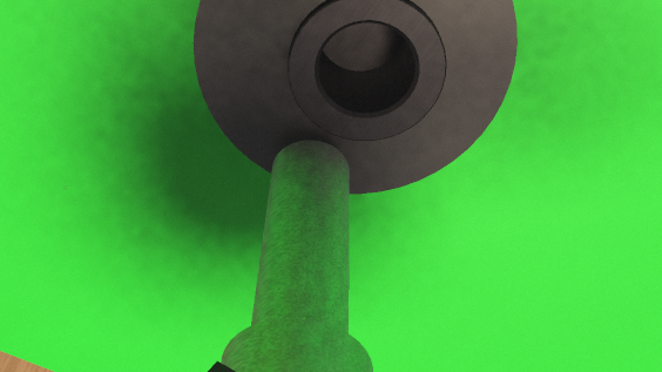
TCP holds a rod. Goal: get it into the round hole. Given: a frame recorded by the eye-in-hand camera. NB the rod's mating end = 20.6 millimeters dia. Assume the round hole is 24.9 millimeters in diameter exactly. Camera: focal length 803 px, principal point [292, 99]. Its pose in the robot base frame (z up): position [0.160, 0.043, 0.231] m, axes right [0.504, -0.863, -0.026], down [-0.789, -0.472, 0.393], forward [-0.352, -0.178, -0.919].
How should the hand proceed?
Tilt the rod's tail end 3 degrees to the right and 9 degrees nearer to the camera, pivoting on its tip. Shift the rod 16.3 mm to the right and 26.5 mm nearer to the camera. Then slide it straight in.
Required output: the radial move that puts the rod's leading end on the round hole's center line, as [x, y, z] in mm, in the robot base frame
[31.1, 1.8, 0.0]
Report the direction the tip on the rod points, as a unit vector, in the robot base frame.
[0.16, 0.05, -0.99]
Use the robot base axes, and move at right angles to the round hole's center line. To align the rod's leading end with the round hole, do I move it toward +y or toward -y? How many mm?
+y, 1.8 mm
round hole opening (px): [366, 70]
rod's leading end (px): [310, 171]
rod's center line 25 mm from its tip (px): [306, 235]
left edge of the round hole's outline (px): [318, 73]
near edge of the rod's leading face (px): [307, 140]
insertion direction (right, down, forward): [0.03, -0.39, 0.92]
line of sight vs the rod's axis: 38 degrees
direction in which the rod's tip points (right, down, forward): [0.06, -0.54, 0.84]
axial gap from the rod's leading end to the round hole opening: 3.4 mm
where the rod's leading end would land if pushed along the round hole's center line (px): [310, 165]
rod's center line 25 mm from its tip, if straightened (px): [310, 221]
